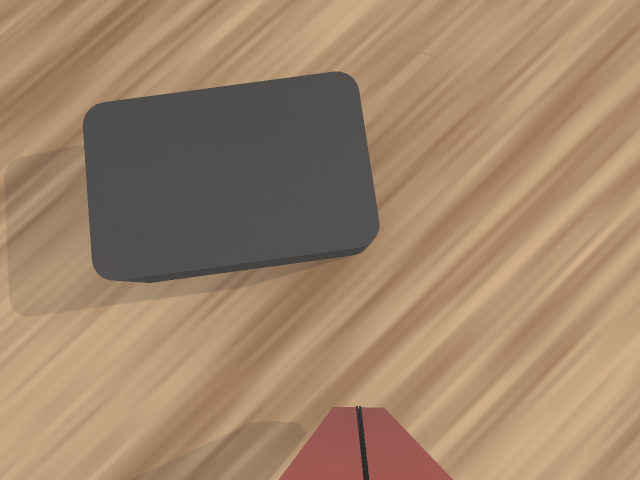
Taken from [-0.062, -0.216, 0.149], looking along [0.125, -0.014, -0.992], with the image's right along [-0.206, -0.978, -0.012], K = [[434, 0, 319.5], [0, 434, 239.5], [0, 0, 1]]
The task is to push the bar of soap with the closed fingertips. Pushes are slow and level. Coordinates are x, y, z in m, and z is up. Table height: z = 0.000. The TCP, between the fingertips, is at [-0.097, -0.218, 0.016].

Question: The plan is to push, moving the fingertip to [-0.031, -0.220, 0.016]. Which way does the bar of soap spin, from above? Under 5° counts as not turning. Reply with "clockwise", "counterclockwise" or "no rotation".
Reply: counterclockwise

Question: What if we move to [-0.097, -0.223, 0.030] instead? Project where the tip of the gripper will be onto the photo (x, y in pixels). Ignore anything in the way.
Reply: [380, 422]
